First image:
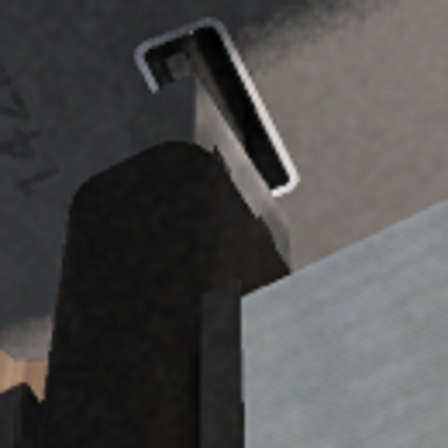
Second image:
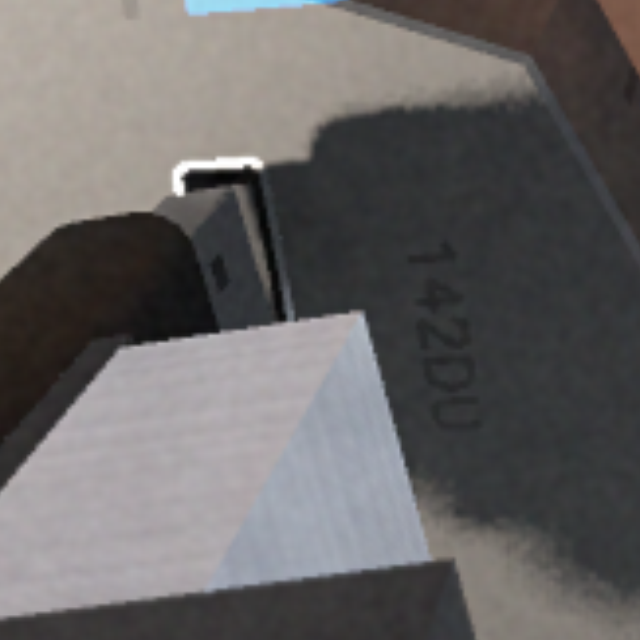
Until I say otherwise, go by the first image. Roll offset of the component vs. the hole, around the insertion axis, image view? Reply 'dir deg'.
ccw 5
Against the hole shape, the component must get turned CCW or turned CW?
CW
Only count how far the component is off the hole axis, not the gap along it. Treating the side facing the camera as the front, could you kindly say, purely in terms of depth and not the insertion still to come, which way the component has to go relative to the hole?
Toward the front
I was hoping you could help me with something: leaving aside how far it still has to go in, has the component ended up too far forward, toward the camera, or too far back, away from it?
back
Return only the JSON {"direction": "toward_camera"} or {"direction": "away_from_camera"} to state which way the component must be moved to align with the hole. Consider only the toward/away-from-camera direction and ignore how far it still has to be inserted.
{"direction": "toward_camera"}
